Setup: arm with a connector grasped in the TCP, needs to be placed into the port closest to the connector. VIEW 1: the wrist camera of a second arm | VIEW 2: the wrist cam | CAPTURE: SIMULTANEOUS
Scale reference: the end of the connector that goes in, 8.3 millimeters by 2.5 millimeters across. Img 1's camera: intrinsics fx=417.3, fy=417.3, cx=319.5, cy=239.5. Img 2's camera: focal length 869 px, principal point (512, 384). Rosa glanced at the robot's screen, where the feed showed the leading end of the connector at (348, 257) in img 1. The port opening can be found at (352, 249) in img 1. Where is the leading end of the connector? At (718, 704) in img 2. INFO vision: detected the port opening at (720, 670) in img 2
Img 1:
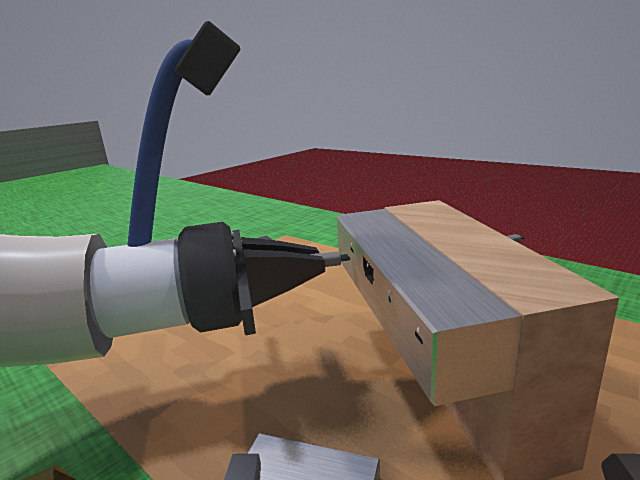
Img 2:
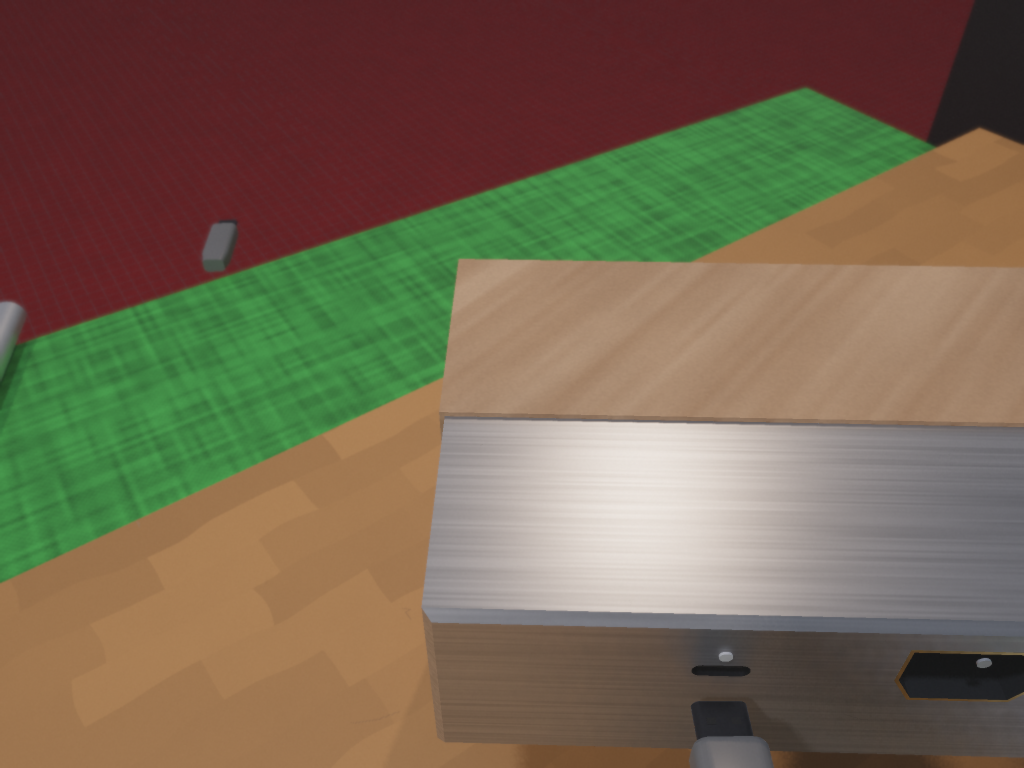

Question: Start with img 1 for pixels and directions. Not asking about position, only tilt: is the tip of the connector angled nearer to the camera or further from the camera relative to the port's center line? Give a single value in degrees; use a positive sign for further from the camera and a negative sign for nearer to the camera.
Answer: 3

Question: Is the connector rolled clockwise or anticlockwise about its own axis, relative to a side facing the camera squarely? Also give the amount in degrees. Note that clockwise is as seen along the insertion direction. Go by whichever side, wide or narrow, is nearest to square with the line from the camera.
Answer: Can't tell exactly from this view: somewhere between 45° clockwise and 5° clockwise. A closer look or another angle would help.

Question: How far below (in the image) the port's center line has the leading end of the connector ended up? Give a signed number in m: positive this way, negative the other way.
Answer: 0.0047

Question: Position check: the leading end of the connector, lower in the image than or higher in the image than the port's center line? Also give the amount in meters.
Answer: 0.0047 m lower
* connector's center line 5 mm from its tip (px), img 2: (724, 736)
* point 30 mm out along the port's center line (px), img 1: (309, 256)
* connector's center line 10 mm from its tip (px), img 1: (334, 258)

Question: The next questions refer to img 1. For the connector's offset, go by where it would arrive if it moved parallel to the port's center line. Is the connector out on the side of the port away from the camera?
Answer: Yes

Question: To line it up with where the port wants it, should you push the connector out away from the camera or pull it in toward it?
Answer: Pull in
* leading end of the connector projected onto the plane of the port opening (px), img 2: (715, 688)
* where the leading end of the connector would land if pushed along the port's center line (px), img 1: (352, 256)

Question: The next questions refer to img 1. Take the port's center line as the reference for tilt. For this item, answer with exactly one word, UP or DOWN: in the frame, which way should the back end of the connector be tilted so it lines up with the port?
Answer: DOWN
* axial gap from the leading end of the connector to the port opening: 0.0026 m
